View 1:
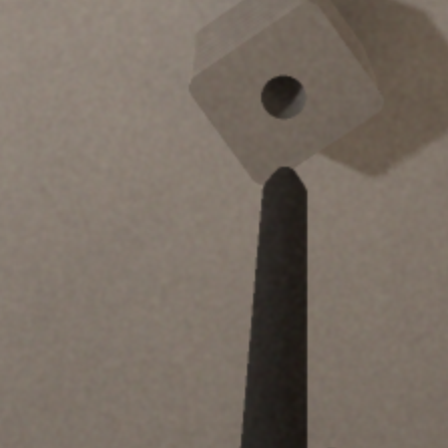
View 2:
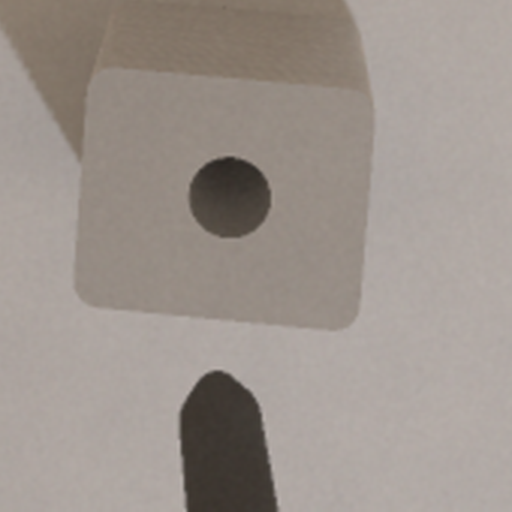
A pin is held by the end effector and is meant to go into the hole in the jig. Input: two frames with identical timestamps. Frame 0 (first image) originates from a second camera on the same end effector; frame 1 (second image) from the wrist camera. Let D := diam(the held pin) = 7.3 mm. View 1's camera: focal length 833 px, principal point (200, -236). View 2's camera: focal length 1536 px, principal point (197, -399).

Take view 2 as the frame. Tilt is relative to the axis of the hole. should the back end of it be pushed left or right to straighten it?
left

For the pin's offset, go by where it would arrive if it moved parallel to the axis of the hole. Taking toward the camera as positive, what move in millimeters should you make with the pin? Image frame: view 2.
3.0 mm

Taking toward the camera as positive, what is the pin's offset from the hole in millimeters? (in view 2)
-3.0 mm

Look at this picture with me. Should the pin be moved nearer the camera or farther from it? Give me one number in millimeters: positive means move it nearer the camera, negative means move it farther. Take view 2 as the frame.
+3.0 mm
